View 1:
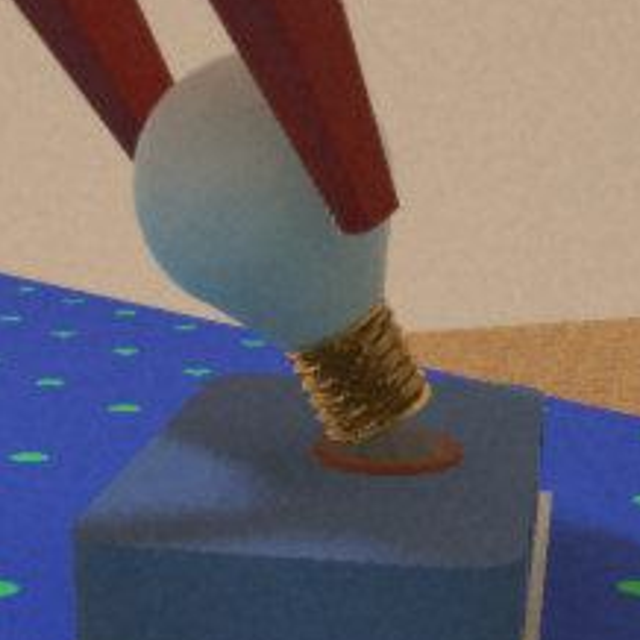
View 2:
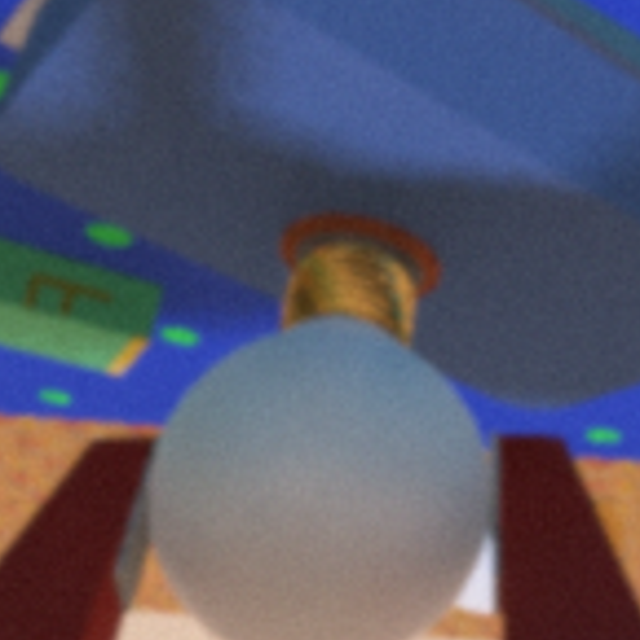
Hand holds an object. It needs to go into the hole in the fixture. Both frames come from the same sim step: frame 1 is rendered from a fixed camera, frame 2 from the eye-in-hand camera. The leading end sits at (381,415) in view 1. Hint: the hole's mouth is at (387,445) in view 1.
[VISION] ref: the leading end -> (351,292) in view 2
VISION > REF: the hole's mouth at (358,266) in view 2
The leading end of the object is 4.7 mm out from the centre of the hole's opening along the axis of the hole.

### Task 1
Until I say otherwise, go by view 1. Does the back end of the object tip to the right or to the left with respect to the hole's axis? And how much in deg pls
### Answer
27° left
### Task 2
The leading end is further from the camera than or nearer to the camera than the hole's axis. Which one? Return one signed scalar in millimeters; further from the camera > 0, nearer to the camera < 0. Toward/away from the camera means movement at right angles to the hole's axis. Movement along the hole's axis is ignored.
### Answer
-1
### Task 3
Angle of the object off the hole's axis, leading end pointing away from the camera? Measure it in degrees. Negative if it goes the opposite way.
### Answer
8
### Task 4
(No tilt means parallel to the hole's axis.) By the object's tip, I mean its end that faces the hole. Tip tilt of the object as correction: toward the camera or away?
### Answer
As correction, the tip should be tilted 8° toward the camera.
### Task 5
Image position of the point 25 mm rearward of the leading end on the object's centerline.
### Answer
(306,269)
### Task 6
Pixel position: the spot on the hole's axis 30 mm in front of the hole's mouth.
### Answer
(394,243)
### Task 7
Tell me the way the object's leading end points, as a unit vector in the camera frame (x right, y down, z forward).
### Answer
[0.48, 0.80, 0.37]
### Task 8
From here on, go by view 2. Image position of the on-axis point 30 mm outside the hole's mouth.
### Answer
(311,471)
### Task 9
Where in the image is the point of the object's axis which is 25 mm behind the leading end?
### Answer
(333,414)
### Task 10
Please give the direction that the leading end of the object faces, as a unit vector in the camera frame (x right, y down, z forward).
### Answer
[0.02, -0.57, 0.82]
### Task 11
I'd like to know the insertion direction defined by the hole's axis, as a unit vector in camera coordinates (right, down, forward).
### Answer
[0.16, -0.87, 0.46]
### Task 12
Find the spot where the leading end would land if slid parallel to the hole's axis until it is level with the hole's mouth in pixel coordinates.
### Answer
(358,262)
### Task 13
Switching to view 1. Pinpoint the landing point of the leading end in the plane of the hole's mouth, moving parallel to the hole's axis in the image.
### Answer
(380,446)
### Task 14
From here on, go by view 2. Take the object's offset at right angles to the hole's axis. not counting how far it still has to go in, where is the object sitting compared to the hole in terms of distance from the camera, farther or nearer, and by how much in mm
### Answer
nearer, 1 mm
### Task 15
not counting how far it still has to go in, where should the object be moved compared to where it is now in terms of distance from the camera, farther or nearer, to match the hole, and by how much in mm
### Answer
farther, 1 mm
